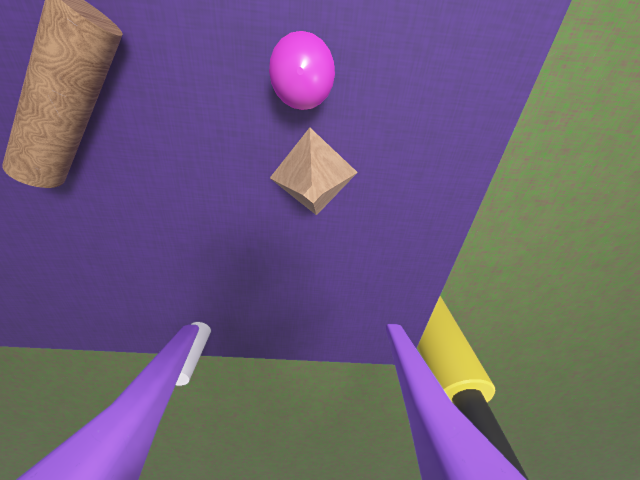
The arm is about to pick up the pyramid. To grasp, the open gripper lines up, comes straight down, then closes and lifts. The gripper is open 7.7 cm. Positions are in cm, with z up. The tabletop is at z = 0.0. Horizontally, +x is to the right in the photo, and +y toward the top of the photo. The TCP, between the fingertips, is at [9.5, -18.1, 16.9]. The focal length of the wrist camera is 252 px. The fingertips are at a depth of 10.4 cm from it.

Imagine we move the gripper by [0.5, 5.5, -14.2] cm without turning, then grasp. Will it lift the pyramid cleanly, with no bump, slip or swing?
No.
